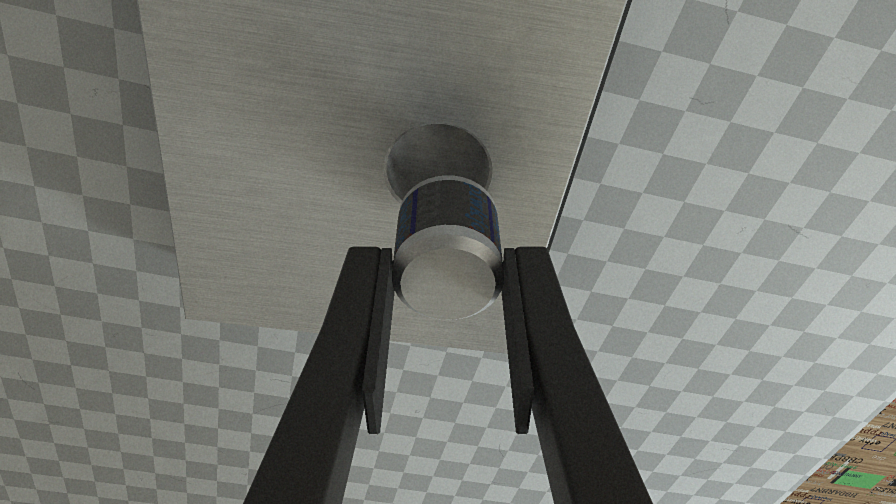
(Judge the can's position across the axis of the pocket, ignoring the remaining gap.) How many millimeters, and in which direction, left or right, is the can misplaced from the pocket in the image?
3 mm, right

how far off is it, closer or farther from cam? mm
farther, 8 mm
